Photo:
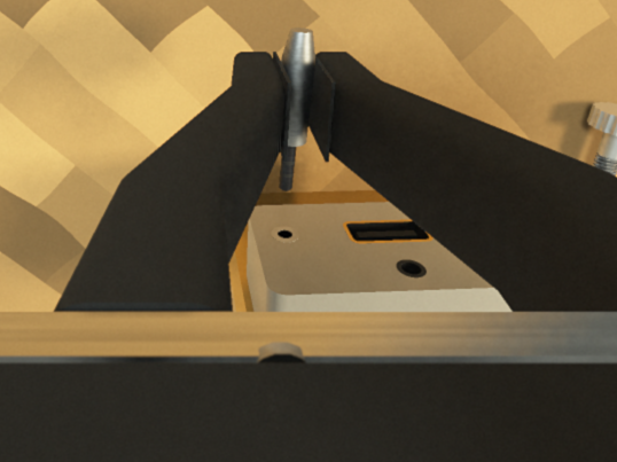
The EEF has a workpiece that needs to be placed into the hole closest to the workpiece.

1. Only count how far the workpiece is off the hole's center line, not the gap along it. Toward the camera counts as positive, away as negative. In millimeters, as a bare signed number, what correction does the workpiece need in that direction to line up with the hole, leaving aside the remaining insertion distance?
3

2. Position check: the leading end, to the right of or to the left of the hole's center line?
Left

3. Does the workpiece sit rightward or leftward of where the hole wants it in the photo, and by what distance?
Leftward, 1 mm

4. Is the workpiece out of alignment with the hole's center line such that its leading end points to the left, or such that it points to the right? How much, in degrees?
Left, 2°

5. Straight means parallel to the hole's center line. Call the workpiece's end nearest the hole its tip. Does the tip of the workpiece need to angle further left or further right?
Further right
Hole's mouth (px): (285, 234)
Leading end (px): (285, 188)
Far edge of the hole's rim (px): (285, 230)
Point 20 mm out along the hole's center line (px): (289, 166)
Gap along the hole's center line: 12 mm
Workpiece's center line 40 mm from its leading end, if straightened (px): (294, 39)
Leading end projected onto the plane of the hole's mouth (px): (282, 228)
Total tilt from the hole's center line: 2°
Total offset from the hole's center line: 3 mm
